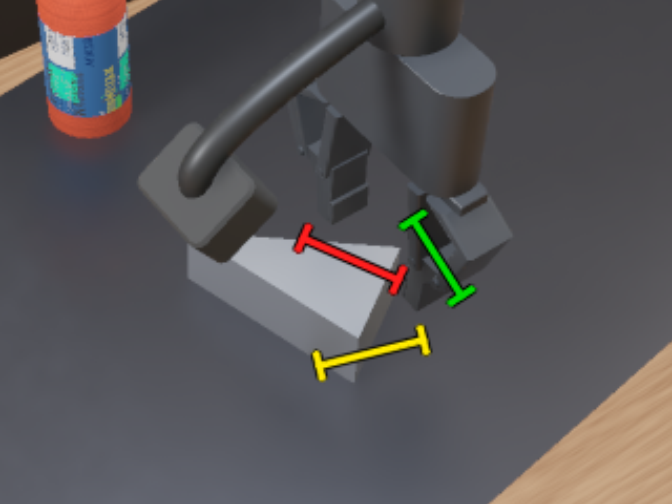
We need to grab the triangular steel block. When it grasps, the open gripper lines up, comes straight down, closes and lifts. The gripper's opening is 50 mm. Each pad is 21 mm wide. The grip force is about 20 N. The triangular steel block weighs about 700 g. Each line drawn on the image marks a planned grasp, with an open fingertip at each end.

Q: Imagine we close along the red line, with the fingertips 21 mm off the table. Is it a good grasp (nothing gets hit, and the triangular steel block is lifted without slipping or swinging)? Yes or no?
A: No
